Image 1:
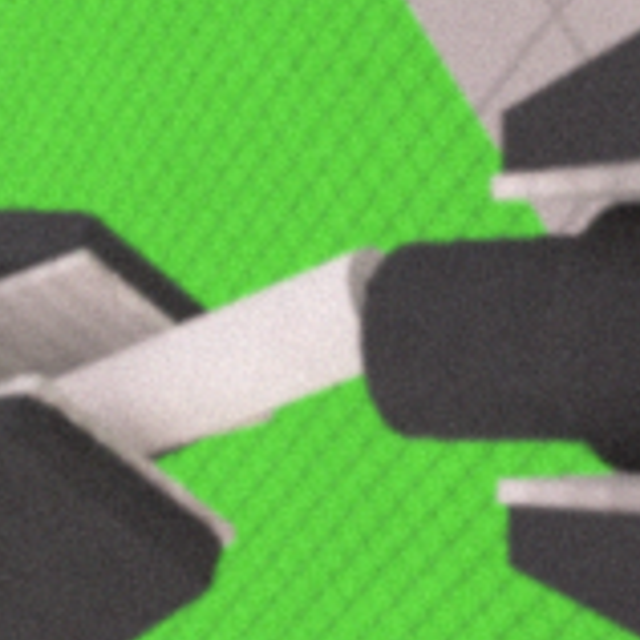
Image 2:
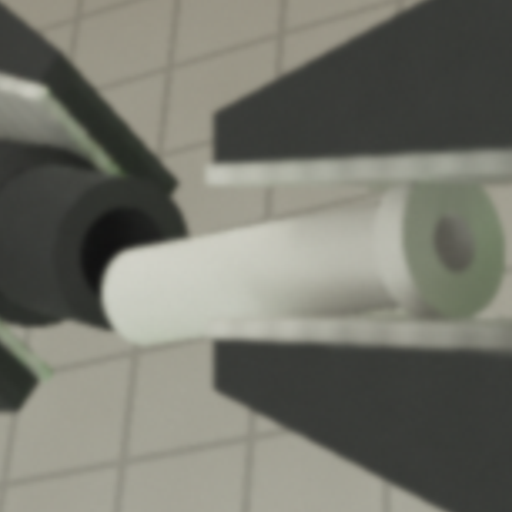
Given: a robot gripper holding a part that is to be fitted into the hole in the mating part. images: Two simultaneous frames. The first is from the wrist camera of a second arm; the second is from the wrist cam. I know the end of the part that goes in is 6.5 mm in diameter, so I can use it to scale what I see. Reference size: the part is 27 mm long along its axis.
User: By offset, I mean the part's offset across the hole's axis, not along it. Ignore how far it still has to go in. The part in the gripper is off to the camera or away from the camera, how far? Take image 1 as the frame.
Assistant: Away from the camera, 1.4 mm.

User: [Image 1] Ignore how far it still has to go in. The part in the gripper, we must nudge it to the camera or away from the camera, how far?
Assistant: To the camera, 1.4 mm.

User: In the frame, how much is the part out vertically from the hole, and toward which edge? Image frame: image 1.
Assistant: 2.2 mm, toward the top edge

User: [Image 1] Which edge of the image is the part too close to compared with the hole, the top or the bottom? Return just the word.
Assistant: top

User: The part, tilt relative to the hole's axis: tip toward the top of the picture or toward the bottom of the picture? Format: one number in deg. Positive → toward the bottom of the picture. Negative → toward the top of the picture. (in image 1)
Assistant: -17

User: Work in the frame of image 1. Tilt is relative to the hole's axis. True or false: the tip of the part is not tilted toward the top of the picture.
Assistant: False
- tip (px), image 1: x=384, y=301
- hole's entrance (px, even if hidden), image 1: x=416, y=340
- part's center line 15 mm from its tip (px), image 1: x=183, y=383
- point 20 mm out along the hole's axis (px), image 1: x=129, y=345
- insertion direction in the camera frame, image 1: [0.73, -0.01, -0.68]
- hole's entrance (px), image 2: x=122, y=254
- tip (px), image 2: x=140, y=297
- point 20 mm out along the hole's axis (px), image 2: x=287, y=289
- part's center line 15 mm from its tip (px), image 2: x=300, y=269
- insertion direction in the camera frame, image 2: [-0.36, -0.13, 0.92]
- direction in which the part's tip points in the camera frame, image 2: [-0.53, 0.11, 0.84]
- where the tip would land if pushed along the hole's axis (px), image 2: x=118, y=292
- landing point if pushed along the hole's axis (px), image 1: x=430, y=300
